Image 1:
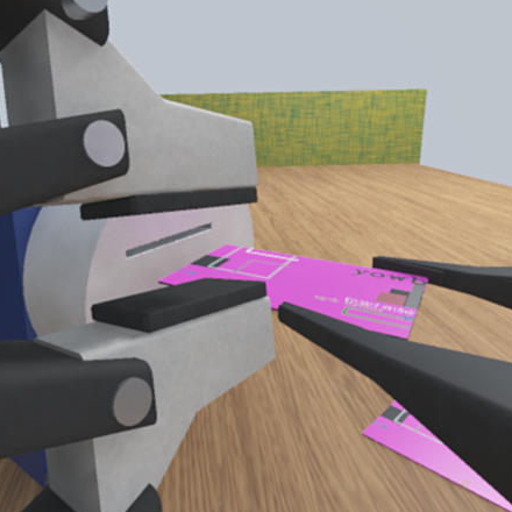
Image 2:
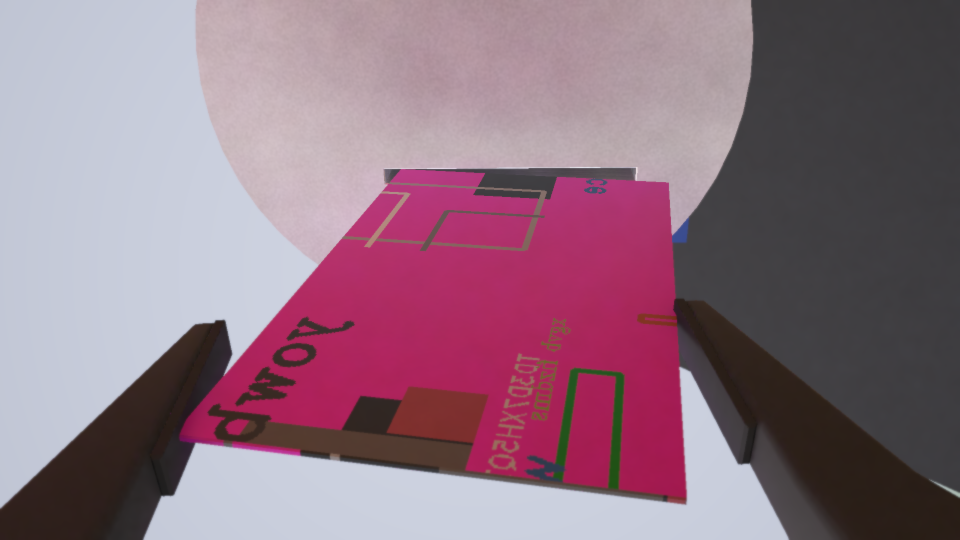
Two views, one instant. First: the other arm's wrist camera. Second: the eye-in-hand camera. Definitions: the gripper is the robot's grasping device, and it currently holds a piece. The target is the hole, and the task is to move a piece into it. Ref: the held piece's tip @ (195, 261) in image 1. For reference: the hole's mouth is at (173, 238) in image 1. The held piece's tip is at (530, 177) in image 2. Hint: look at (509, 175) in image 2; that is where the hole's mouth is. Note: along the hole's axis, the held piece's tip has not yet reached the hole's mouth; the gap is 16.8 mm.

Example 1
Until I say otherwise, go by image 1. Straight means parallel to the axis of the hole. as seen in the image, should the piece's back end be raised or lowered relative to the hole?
it should be lowered.

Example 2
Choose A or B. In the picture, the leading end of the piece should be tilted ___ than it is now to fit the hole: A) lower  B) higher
B
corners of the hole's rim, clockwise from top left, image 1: (126, 250), (211, 222), (211, 228), (126, 258)
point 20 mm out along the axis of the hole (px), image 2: (506, 210)

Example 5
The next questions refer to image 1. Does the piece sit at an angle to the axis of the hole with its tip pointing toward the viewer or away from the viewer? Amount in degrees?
8 degrees toward

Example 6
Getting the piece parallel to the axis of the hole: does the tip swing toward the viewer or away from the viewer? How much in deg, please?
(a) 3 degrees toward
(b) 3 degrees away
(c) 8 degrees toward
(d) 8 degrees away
d
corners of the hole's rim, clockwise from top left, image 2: (384, 169), (636, 167), (635, 181), (385, 183)
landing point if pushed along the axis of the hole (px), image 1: (166, 254)

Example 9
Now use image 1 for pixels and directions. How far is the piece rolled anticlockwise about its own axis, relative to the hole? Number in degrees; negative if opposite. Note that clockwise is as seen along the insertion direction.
0

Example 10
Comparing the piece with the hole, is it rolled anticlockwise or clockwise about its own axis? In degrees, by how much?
0 degrees

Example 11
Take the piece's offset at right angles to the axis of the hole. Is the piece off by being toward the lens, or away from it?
Toward the lens, 2.1 mm.

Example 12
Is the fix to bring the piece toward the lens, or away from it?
Away from the lens, 2.1 mm.
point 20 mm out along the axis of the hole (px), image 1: (208, 246)
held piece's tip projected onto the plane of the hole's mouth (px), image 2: (530, 150)
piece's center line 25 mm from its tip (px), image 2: (510, 227)

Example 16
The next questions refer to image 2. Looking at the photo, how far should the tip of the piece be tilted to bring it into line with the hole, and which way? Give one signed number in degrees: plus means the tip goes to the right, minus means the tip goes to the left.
-8°
